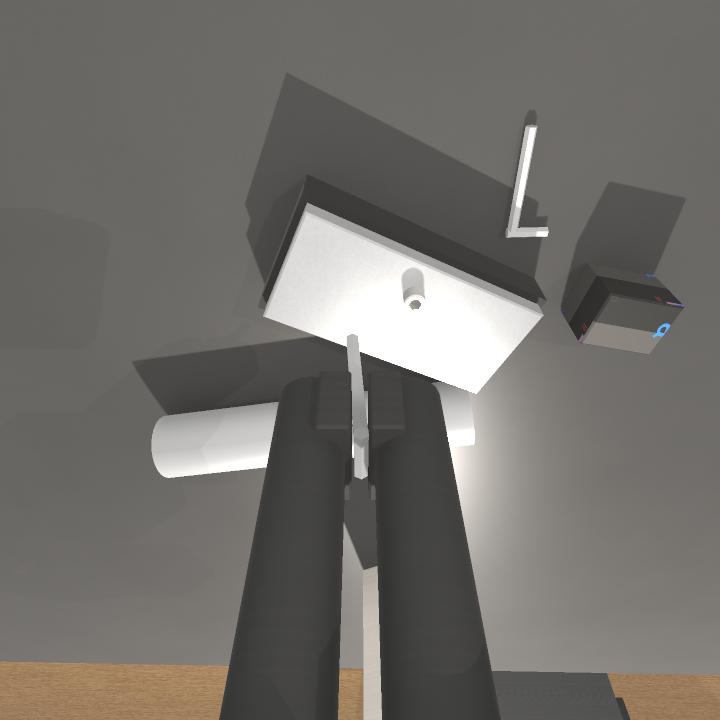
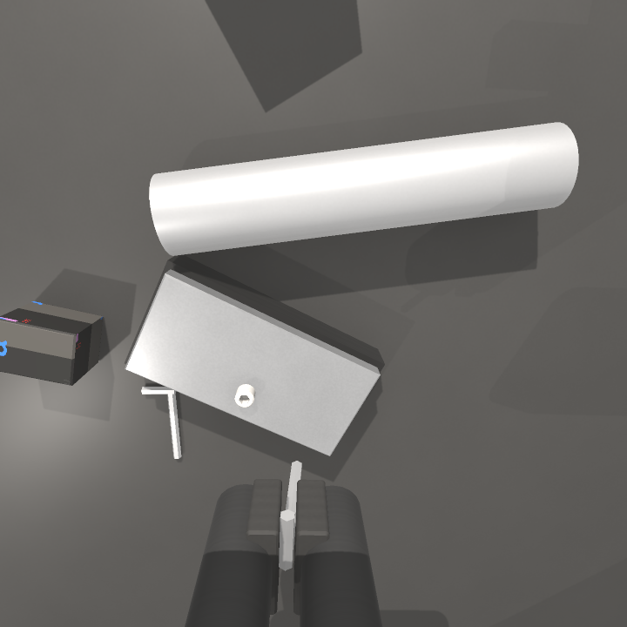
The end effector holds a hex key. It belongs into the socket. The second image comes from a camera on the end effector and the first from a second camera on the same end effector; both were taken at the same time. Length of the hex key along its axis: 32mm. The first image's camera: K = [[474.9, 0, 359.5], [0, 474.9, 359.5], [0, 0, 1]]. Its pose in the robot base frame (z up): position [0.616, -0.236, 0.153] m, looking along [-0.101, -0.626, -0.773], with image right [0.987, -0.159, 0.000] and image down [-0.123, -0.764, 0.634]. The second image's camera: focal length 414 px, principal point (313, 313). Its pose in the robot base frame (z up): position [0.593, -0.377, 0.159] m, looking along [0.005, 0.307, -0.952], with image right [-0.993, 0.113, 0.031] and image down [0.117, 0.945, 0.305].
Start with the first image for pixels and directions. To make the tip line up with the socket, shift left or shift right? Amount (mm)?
Right, 17.0 mm
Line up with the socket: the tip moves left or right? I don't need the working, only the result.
Right
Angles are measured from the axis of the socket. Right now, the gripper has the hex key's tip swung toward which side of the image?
Left
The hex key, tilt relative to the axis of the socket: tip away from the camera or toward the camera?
Toward
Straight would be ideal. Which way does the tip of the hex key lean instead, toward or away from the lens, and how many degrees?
Toward the lens, 2°
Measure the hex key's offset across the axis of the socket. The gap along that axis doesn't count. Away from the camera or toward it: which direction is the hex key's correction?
Away from the camera.
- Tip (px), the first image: (352, 338)
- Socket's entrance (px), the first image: (415, 304)
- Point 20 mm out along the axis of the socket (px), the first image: (422, 347)
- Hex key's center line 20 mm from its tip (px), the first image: (357, 398)
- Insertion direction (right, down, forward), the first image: [0.00, -0.63, 0.77]
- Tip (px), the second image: (296, 465)
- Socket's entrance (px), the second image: (244, 399)
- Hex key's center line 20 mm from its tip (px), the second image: (290, 519)
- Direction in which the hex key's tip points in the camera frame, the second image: [0.04, -0.28, 0.96]
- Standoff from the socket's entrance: 24.3 mm
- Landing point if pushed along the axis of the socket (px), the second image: (297, 417)
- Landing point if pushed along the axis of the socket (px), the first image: (353, 285)
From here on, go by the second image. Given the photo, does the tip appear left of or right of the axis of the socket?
Right
